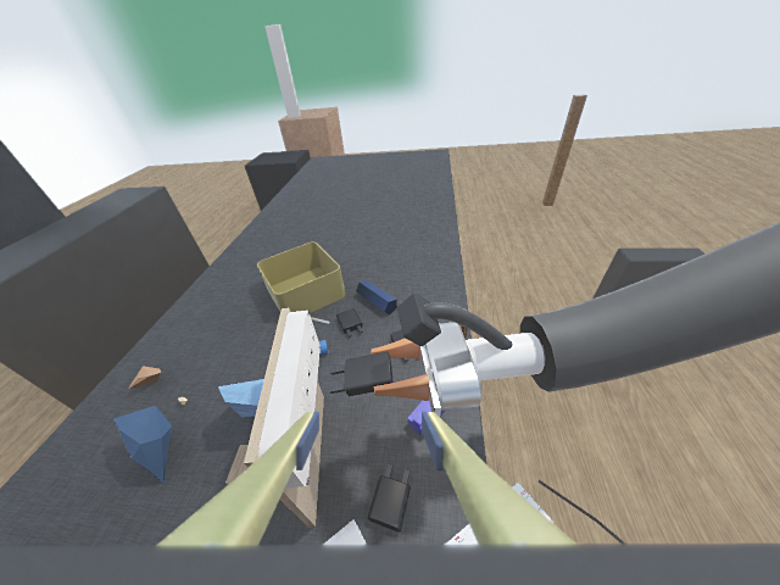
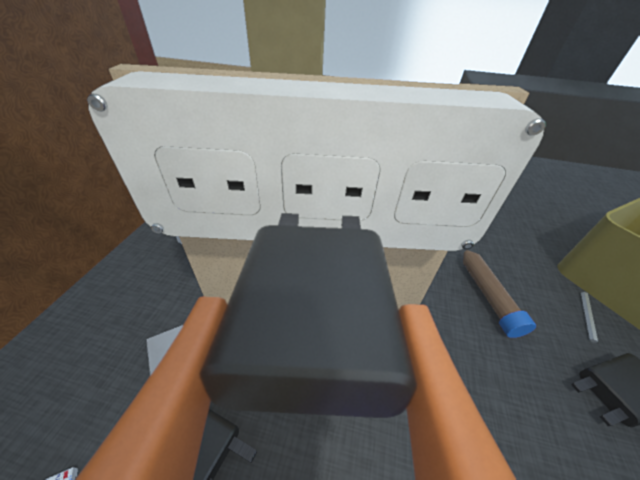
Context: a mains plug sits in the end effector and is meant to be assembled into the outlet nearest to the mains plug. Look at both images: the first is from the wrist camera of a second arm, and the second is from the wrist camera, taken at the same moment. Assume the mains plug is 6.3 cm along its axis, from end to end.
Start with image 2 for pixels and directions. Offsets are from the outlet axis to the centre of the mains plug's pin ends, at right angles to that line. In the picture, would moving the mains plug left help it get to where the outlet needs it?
No
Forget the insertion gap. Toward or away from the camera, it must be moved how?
Away from the camera
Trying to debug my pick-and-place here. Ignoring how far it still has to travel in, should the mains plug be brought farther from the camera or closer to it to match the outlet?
Farther
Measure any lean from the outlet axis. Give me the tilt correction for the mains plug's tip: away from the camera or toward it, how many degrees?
Toward the camera, 8°
